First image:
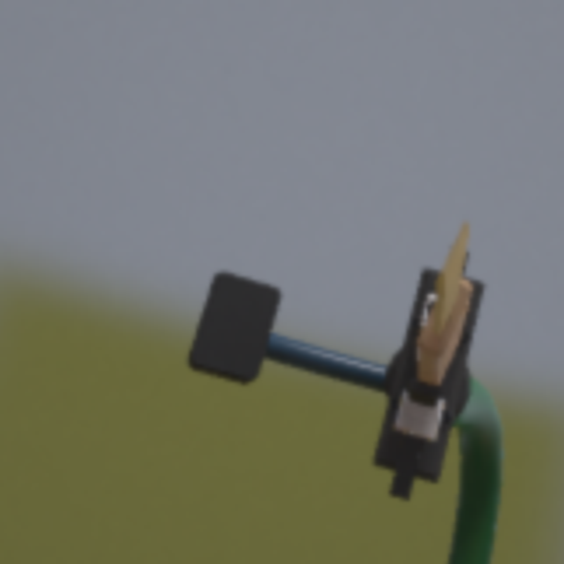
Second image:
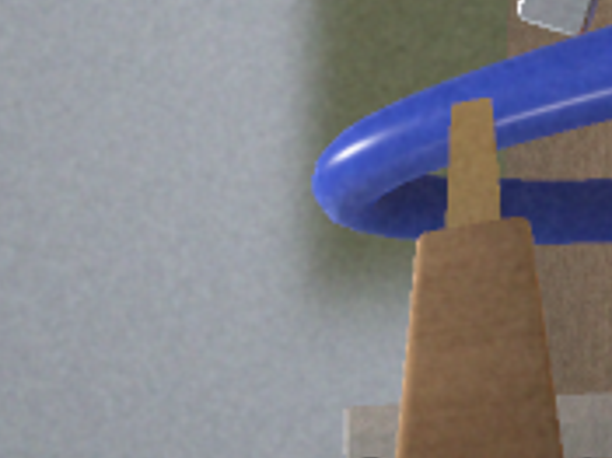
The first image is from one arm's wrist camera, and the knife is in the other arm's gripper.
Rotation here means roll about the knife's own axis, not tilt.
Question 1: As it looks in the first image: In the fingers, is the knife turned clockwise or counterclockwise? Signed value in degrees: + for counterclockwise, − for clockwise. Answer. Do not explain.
-11
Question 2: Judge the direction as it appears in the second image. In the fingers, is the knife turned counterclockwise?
yes
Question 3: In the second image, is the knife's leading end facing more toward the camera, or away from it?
away
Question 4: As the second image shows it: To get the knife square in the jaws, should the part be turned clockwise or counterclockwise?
clockwise
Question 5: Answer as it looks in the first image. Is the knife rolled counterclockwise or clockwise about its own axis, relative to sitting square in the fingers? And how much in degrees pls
clockwise, 11°
